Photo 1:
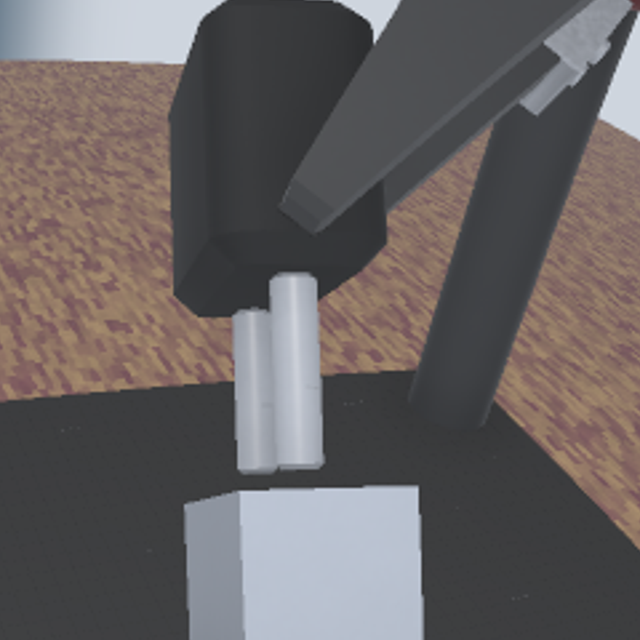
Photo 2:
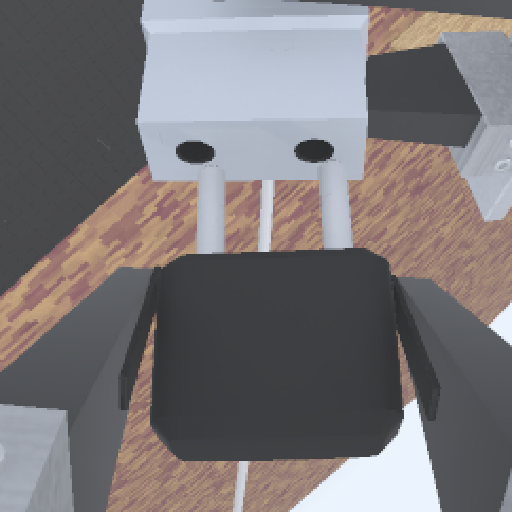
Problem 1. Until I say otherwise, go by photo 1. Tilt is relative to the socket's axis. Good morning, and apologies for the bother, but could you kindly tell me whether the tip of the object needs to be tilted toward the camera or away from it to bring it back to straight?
Toward
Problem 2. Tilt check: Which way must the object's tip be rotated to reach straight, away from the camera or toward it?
The tip must be rotated 2° toward the camera.
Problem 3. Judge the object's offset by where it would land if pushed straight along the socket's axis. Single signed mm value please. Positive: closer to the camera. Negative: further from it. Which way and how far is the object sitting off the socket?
3
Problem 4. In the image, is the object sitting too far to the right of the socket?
No
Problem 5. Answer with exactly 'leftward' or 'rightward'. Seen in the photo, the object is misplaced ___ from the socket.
leftward
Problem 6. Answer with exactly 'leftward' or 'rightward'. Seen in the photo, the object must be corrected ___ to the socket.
rightward
